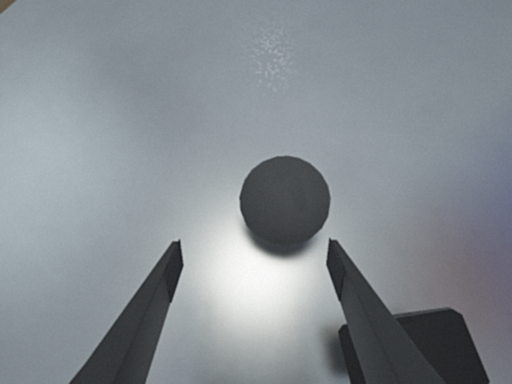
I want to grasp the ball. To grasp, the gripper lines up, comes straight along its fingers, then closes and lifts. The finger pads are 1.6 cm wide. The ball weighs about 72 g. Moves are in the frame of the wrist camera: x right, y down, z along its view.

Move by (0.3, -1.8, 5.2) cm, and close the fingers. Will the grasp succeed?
No.
